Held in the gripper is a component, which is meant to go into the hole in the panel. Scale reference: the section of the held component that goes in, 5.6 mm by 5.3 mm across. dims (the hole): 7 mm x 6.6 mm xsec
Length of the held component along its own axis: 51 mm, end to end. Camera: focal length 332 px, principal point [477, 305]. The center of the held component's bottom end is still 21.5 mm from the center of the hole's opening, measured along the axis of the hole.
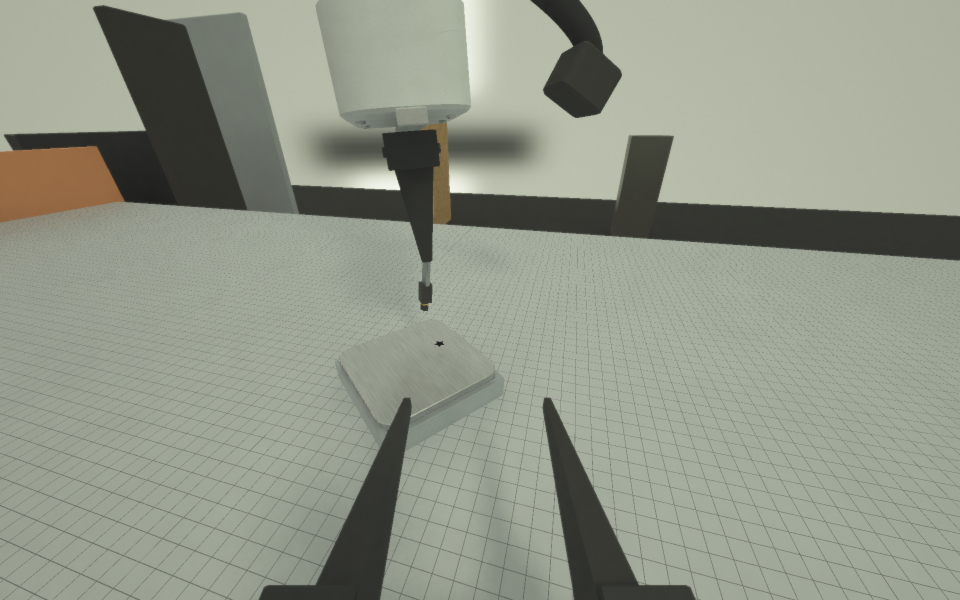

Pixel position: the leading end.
[424, 309]
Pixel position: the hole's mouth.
[439, 343]
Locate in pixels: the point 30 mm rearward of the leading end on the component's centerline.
[426, 270]
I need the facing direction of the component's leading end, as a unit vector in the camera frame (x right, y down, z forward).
[-0.11, 0.87, 0.48]
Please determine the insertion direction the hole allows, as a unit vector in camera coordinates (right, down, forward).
[0.00, 0.87, 0.49]
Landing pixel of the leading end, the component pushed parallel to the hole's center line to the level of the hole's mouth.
[427, 335]
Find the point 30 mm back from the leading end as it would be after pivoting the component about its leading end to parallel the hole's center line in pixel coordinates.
[420, 269]
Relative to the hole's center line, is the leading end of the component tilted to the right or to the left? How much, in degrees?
Left, 7°
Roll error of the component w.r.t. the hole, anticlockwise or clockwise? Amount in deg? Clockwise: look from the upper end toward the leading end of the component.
Can't tell exactly from this view: somewhere between 18° clockwise and 32° anticlockwise. I'd look again from closer, or from another side.
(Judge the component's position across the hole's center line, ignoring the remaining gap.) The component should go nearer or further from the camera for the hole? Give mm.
Nearer, 11.9 mm.
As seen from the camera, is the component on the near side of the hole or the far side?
far
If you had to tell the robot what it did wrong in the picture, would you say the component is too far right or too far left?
I'd say it's too far left.
